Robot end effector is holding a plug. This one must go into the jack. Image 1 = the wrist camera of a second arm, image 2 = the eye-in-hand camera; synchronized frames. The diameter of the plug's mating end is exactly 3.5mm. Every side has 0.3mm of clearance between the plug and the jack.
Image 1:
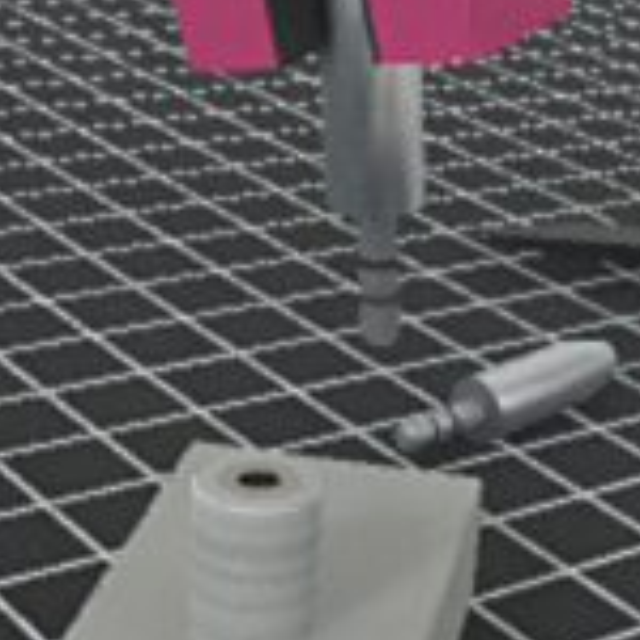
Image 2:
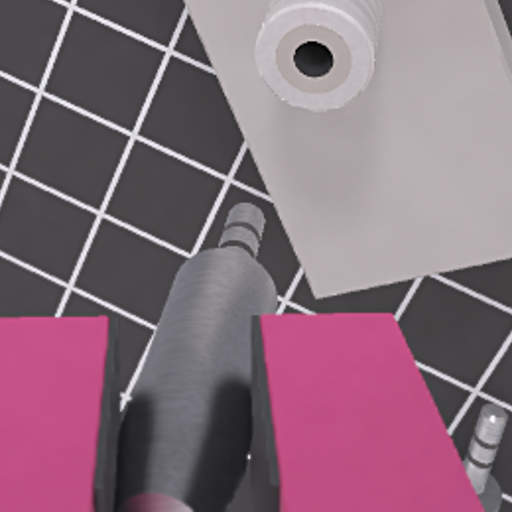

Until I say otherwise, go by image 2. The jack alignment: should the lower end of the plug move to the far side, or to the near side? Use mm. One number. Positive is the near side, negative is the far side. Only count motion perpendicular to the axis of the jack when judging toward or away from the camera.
12.4

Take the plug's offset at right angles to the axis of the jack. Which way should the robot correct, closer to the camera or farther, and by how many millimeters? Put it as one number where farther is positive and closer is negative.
-12.4 mm

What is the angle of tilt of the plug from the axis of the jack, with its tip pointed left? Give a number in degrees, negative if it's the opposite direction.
1

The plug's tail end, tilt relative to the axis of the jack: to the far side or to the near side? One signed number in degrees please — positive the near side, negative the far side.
7

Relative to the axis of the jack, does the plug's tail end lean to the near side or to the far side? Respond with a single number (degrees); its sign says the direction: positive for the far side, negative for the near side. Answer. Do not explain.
-7
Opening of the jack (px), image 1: [259, 480]
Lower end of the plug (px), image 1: [381, 339]
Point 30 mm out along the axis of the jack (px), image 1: [272, 164]
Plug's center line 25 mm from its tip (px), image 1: [371, 82]
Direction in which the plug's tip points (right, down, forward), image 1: [-0.02, 0.89, 0.46]
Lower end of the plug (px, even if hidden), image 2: [247, 217]
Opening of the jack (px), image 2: [313, 59]
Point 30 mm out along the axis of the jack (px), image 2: [267, 231]
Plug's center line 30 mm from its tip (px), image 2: [190, 420]
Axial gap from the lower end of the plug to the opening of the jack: 11.6 mm
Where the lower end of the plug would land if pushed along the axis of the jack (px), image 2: [265, 154]
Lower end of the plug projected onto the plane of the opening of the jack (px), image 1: [373, 452]
